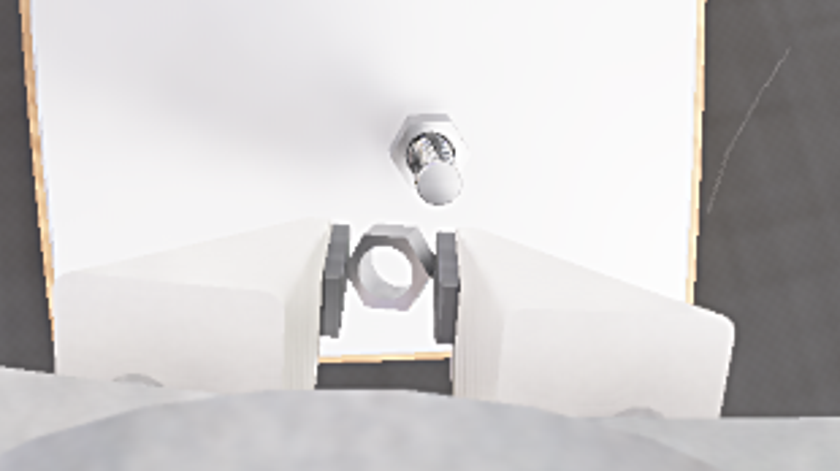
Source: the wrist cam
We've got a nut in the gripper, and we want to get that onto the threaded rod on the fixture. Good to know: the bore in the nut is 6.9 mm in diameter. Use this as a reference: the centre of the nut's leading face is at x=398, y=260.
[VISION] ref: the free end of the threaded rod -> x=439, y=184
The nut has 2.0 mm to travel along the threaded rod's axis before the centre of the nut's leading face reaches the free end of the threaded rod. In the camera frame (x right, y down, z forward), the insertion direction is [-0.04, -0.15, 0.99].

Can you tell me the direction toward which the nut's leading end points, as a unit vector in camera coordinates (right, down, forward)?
[0.31, -0.11, 0.94]
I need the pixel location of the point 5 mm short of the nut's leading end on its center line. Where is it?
x=385, y=272
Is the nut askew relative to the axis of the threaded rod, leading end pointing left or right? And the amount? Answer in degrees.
right, 19.8°
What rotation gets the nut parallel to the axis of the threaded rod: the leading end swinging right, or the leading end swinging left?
left
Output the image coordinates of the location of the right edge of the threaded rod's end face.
x=461, y=179
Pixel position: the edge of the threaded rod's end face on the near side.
x=434, y=162
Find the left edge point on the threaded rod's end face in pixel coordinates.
x=416, y=189
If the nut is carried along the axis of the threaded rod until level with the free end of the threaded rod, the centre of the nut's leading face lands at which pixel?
x=397, y=254
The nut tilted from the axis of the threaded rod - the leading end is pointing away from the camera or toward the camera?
away
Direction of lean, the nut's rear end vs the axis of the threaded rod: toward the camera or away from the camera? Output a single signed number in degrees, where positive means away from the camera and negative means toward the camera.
-6.1
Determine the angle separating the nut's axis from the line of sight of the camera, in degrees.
25.7°
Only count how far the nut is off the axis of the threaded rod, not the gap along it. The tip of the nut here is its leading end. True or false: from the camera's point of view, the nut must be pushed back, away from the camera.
False
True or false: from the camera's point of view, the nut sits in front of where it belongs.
False
